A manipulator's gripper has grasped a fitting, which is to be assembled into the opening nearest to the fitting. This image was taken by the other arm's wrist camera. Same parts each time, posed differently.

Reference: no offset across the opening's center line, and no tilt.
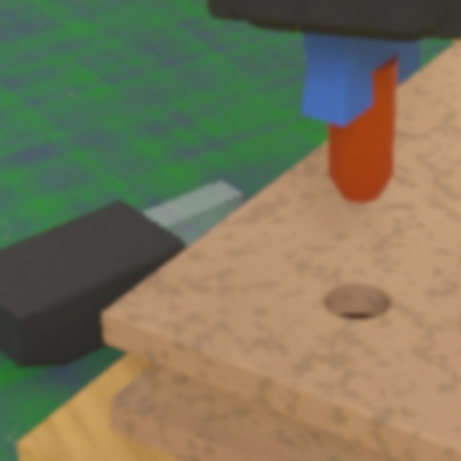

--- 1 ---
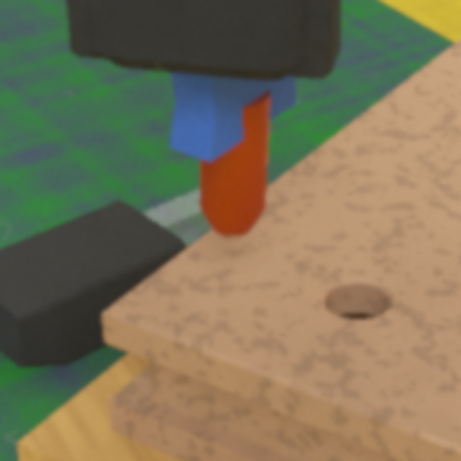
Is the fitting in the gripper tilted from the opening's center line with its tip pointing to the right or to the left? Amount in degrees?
Left, 3°
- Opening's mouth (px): [357, 298]
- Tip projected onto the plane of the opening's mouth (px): [234, 310]

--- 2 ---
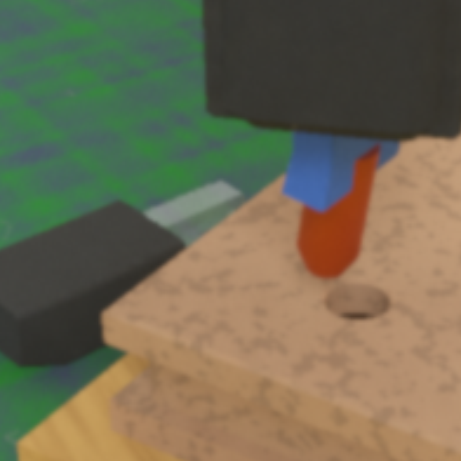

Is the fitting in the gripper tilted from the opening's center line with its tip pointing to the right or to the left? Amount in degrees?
Left, 8°
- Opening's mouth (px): [357, 298]
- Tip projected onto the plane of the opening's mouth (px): [324, 304]

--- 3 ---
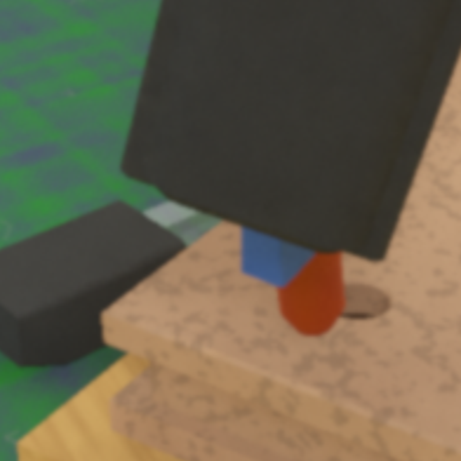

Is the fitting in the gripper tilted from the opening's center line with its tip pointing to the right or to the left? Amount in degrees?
Right, 4°
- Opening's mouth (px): [357, 298]
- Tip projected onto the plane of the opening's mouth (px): [313, 349]

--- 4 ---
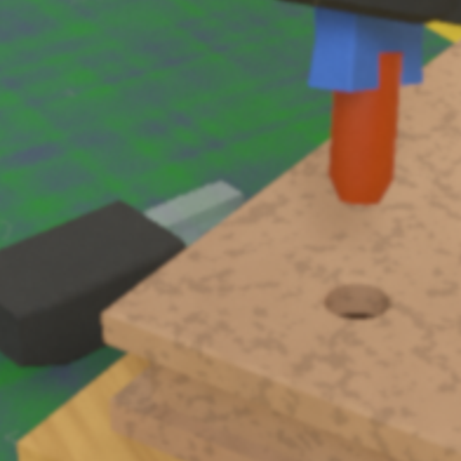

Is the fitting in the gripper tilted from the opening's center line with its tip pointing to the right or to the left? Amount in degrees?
Left, 2°
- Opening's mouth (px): [357, 298]
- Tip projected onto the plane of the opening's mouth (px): [356, 307]

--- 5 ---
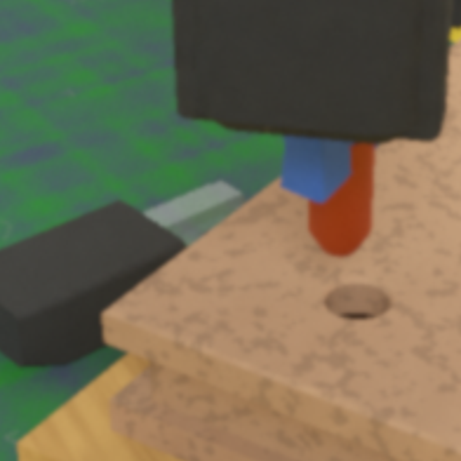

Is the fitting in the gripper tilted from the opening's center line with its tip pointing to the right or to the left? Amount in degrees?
0°
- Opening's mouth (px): [357, 298]
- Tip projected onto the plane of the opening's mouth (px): [338, 296]

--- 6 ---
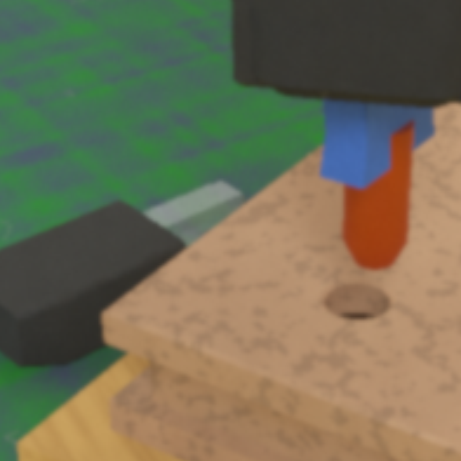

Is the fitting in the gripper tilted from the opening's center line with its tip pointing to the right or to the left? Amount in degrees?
Left, 1°
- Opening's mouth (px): [357, 298]
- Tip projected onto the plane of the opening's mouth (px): [372, 322]

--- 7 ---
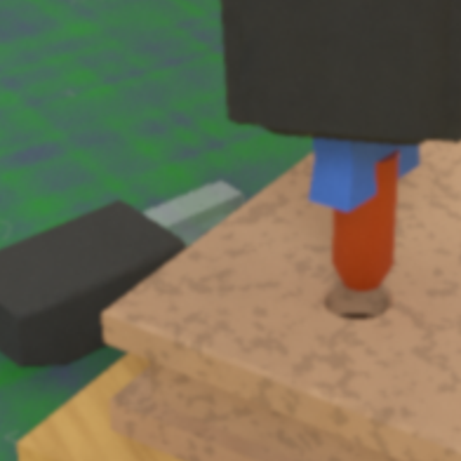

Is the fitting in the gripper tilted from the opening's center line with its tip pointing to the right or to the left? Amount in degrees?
Left, 1°
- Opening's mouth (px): [357, 298]
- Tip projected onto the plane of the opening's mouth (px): [361, 285]
